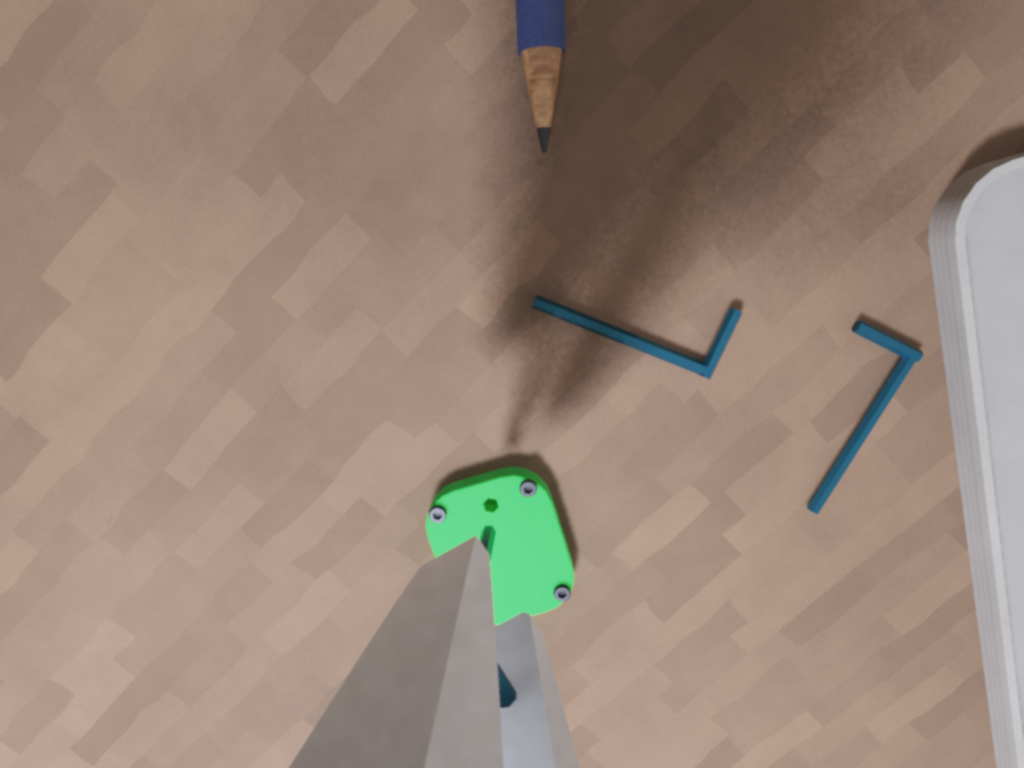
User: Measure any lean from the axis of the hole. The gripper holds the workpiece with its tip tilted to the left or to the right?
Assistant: The tip is tilted to the right.

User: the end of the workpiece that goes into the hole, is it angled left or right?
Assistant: right

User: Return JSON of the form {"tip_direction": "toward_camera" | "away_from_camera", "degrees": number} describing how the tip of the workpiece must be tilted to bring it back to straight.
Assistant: {"tip_direction": "toward_camera", "degrees": 7}

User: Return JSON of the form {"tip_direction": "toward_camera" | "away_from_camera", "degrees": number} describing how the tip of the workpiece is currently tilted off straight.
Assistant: {"tip_direction": "away_from_camera", "degrees": 7}

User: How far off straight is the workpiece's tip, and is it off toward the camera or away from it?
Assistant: 7°, away from the camera

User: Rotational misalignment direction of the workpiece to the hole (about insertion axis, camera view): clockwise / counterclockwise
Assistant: counterclockwise

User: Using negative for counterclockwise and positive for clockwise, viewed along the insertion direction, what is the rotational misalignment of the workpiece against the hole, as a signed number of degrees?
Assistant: -14°

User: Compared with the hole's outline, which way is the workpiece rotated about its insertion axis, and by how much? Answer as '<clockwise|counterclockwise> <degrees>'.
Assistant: counterclockwise 14
